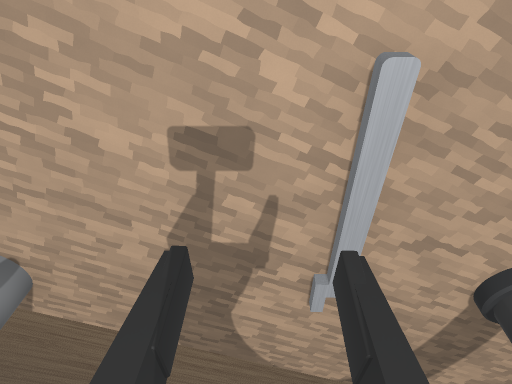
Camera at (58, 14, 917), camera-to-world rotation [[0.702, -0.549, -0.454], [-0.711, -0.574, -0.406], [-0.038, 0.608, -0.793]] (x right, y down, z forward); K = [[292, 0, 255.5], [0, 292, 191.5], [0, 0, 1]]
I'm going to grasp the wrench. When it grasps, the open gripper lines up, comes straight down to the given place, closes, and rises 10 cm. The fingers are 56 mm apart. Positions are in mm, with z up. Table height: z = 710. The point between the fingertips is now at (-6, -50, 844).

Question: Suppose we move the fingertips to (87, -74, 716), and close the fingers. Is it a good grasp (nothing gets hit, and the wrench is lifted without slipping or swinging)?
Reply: No.

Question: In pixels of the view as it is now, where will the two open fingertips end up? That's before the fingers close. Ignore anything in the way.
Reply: (356, 50) and (447, 51)

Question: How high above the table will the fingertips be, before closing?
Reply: 6 mm
